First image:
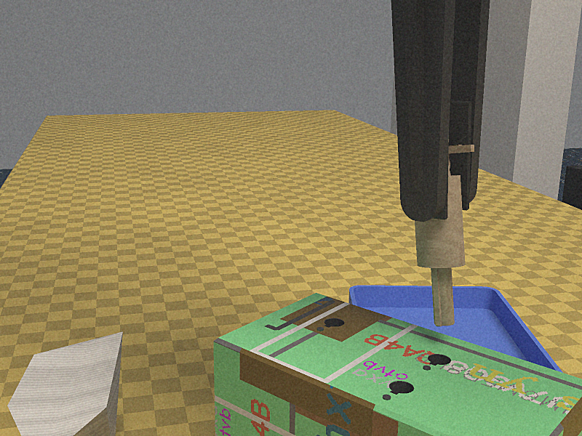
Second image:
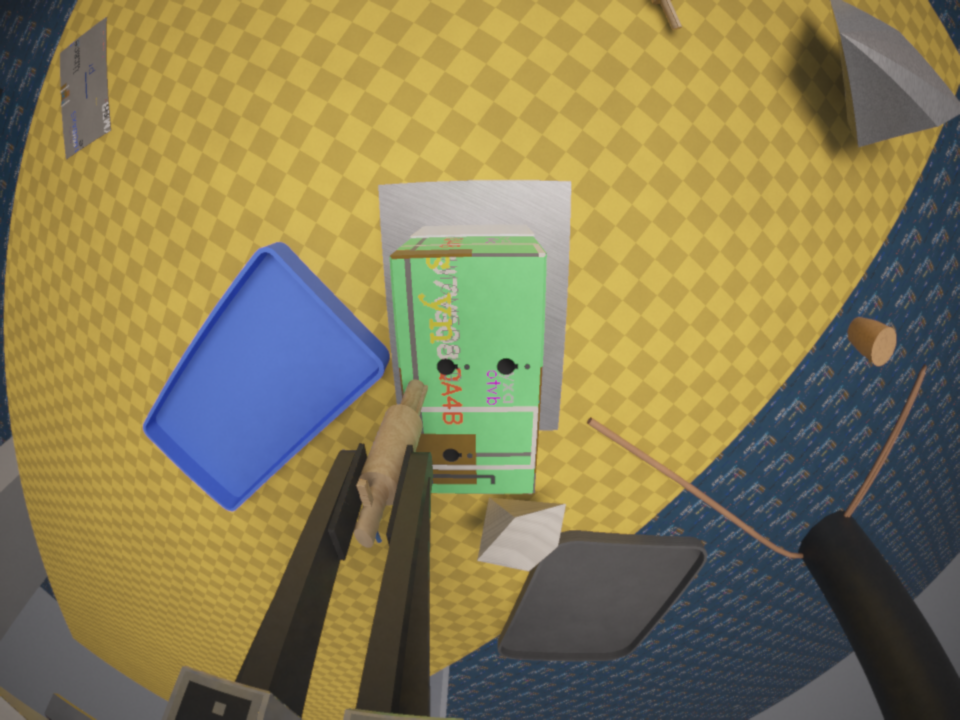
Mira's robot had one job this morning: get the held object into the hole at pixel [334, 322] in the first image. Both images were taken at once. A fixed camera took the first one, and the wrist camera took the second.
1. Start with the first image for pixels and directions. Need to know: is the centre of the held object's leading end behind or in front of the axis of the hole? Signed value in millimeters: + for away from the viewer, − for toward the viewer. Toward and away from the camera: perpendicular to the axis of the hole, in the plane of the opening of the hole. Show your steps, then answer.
The first image: leading end at [444, 323], hole at [334, 322]
The second image: leading end at [416, 386], hole at [451, 455]
Let g be the gap along the axis, d the offset away from the first image's camera, and s the offset to the right in the first image
s ≈ 31.1 mm
In the first image it looks 0.9 mm out along the axis: 0.91 g + 0.42 d - 0.03 s = 0.9
In the second image it looks -13.3 mm across the axis (right is positive): -0.77 d - 0.64 s = -13.3
Solving: g = 6.0 mm, d = -8.6 mm
Final answer: -8.6
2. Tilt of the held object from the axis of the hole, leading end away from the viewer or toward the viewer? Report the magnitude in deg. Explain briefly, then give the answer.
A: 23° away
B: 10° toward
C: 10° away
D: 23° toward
If it were straight, the held object would be seen about 66° from end-on
It's seen about 76° from end-on
Its rear end leans 76 - 66 = 10° away from the viewer, so its leading end points toward the viewer
Final answer: B
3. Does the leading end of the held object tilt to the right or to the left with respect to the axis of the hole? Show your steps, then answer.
Leading end at [444, 323]
20 mm back along its center line: [440, 252]
If it were straight, that would be at [449, 255]
The difference has a component of 8.9 px to the left
At about 3.77 px/mm, that's 8.9 / 3.77 = 2.4 mm
Its rear end leans asin(2.4 / 20) = 7° that way, so its leading end points to the right
Final answer: Right
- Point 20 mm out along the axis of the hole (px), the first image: [336, 258]
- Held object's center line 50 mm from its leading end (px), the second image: [369, 520]
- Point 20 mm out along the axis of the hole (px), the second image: [446, 492]
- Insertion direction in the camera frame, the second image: [0.02, -0.40, 0.91]
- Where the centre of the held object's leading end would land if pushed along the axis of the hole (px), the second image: [419, 377]
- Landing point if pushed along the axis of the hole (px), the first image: [442, 343]
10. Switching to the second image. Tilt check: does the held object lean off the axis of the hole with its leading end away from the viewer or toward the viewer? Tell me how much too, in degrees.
Toward, 13°
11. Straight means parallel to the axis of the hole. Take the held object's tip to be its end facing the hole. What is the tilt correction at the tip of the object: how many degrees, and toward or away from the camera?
13° away from the camera
